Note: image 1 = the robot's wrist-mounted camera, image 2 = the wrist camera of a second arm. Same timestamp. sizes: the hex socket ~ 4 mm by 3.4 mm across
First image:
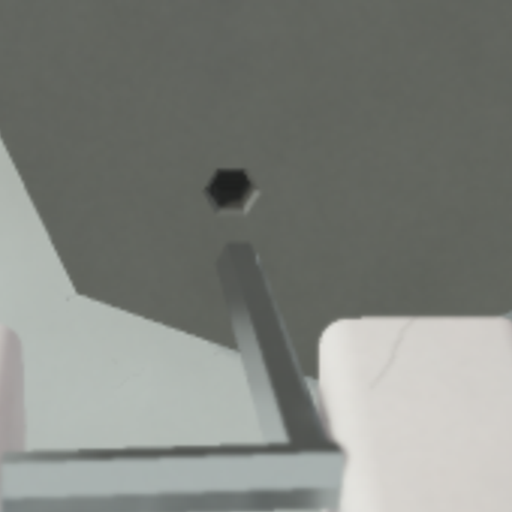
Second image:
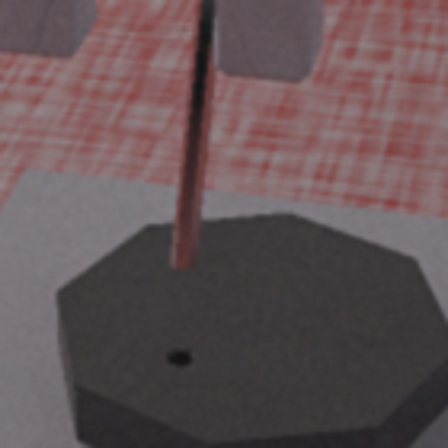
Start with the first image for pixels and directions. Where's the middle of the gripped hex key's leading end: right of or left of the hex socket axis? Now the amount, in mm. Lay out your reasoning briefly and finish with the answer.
Tip at [238, 261], hex socket at [231, 191]
Gap along the axis ≈ 15.0 mm
Pushed straight in, it lands at [232, 183]
Its miss has a component of 1.1 px right
Scale that way ≈ 11.93 px/mm
Offset = 1.1 / 11.93 = 0.1 mm
Answer: 0.1 mm right
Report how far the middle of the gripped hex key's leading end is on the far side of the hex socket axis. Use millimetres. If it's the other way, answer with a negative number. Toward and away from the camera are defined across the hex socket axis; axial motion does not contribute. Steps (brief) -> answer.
The first image: tip at [238, 261], hex socket at [231, 191]
The second image: tip at [182, 266], hex socket at [180, 357]
Let g be the gap along the axis, d the offset away from the first image's camera, and s the offset to the right in the first image
s ≈ 0.1 mm
In the first image it looks 5.4 mm out along the axis: 0.4 g + 0.91 d = 5.4
In the second image it looks 12.5 mm out along the axis: 0.81 g - 0.59 d - 0.09 s = 12.5
Solving: g = 15.0 mm, d = -0.6 mm
Answer: -0.6
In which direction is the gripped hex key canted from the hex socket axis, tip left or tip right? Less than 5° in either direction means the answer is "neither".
neither
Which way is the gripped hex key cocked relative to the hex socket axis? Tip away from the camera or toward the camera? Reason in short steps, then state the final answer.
If it were straight, the gripped hex key would be seen about 26° from end-on
It's seen about 15° from end-on
Its tail end leans 26 - 15 = 11° toward the camera, so its tip points away from the camera
Answer: Away
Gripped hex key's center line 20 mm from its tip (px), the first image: [262, 336]
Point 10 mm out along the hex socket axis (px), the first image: [235, 242]
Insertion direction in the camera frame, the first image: [-0.03, -0.33, 0.94]
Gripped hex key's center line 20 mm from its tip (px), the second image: [197, 127]
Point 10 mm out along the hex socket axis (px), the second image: [181, 299]
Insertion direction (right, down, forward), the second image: [0.02, 0.79, 0.62]
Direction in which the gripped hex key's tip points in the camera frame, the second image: [-0.07, 0.88, 0.46]
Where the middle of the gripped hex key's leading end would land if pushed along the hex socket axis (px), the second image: [182, 354]
